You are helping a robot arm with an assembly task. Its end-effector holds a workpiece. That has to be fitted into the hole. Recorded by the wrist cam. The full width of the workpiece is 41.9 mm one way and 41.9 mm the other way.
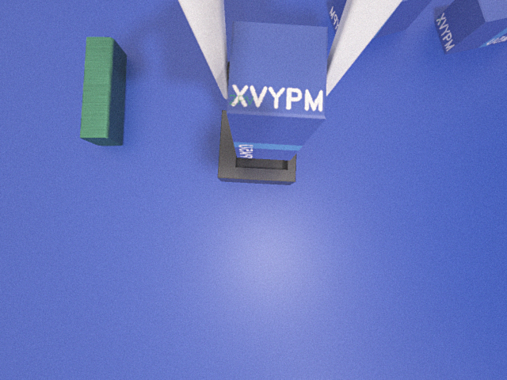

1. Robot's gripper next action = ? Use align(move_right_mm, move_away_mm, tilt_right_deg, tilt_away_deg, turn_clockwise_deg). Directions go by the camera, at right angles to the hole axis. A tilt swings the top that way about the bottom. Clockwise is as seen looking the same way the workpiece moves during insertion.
align(0.1, -0.3, 0, 0, 0)
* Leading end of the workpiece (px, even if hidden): x=264, y=133
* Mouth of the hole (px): x=262, y=143
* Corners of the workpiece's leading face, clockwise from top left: x=241, y=108, x=290, y=110, x=288, y=159, x=238, y=156
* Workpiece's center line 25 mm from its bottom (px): x=267, y=120
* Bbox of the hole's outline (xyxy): [235, 116, 289, 170]
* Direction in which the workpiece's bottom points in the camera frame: [-0.02, 0.09, 1.00]
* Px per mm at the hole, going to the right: 1.1

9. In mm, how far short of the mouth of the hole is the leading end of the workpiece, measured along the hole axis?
Unclear from this far: roughly 16 to 37 mm. A closer look would help.
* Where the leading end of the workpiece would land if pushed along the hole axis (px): x=262, y=142
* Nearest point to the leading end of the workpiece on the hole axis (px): x=264, y=133
